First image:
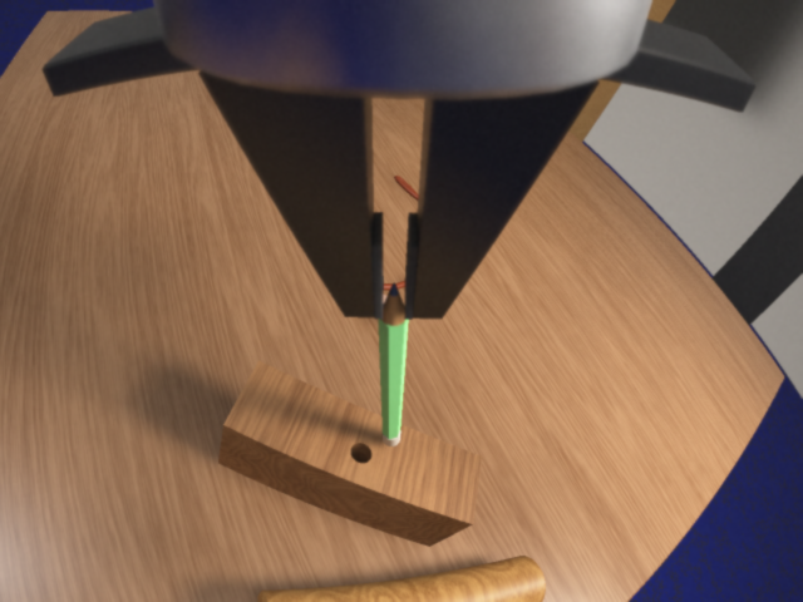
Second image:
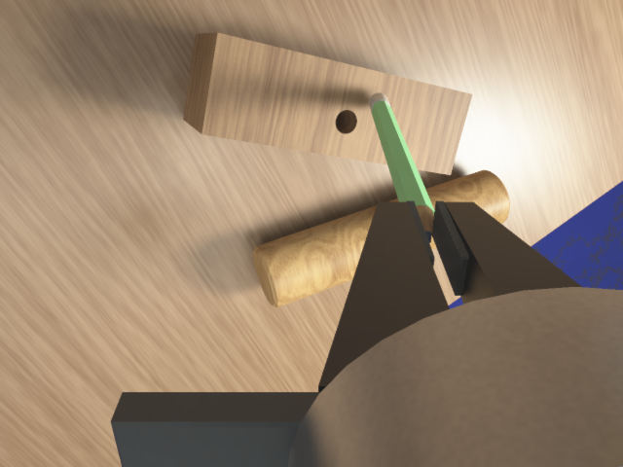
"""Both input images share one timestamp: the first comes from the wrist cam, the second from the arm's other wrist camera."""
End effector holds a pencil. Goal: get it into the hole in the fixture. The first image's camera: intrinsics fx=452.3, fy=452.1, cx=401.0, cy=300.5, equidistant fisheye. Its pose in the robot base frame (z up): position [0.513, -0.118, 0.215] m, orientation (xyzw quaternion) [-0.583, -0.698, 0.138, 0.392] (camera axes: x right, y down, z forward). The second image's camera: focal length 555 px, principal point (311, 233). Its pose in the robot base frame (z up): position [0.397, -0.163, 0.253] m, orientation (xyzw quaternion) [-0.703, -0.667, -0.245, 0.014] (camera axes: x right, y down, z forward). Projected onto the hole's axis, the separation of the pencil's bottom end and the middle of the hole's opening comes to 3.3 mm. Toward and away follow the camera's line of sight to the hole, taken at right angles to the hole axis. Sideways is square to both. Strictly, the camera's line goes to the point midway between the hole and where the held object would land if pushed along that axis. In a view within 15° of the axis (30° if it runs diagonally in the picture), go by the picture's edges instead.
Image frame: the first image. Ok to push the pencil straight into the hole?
Not yet. Swing the pencil's back end 12° right and 21° away from the camera, pivoting on its leading end. Move the pencil 5.9 mm left and 13.6 mm toward the camera. Then guide it straight in.
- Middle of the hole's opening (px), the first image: (361, 453)
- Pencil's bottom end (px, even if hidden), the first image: (391, 438)
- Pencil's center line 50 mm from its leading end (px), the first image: (392, 395)
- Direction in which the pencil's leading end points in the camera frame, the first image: [-0.03, 0.57, 0.82]
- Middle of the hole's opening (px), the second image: (346, 122)
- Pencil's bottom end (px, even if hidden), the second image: (377, 101)
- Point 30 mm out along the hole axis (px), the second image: (381, 132)
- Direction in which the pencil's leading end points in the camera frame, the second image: [0.00, -0.49, 0.87]
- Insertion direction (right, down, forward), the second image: [-0.36, -0.31, 0.88]
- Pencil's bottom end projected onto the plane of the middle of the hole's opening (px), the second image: (374, 100)
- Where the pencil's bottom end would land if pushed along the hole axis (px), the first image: (388, 442)
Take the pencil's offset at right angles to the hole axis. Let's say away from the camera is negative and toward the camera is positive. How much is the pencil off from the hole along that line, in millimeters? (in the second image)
-9.9 mm
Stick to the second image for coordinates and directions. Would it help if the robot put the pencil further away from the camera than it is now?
No
